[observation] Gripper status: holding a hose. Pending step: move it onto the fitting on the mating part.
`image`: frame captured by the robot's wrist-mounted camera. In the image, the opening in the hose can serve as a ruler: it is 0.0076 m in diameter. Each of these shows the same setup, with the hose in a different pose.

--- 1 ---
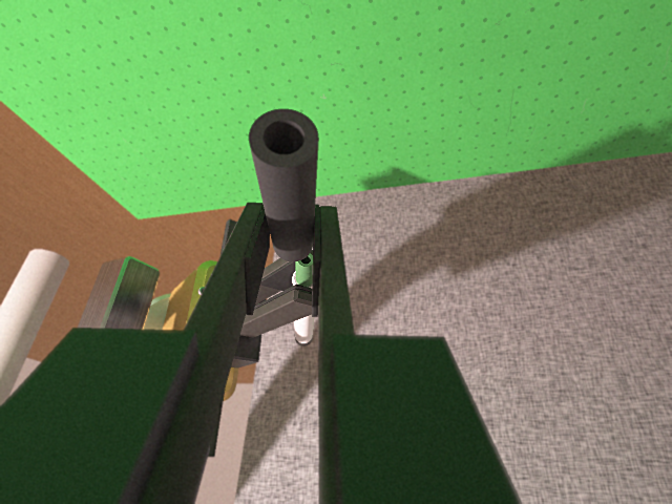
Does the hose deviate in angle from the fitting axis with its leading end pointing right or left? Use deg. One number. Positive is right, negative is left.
1

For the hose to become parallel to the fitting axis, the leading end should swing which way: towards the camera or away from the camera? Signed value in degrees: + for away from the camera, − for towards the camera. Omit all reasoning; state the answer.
-9
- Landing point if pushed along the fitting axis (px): [293, 259]

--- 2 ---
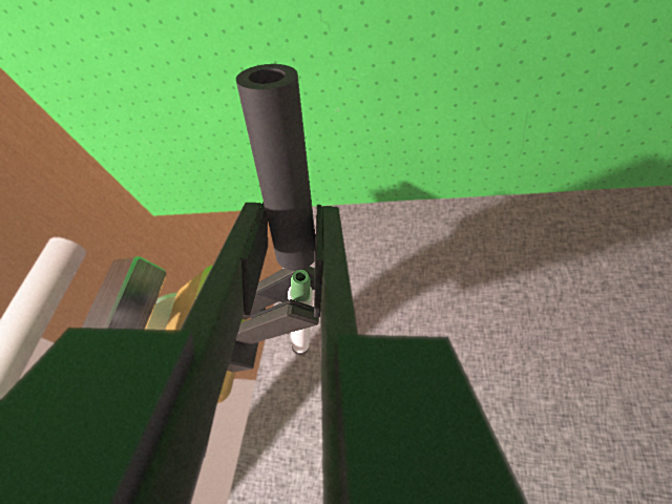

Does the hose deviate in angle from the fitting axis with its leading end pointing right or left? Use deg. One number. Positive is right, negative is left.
6

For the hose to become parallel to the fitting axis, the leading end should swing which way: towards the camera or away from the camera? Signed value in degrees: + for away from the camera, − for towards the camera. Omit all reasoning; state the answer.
15
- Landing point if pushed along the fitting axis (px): [297, 280]

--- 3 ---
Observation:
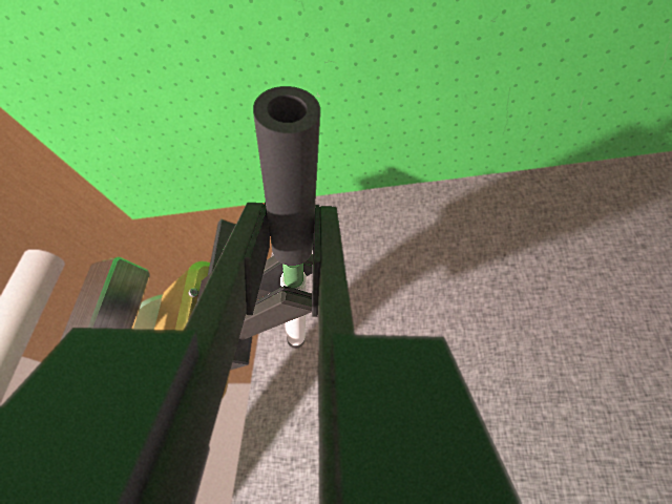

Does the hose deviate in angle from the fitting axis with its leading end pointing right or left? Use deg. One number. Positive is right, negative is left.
0

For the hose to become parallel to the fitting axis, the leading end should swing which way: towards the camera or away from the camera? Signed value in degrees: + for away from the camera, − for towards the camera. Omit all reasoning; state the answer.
0
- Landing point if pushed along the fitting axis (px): [293, 260]
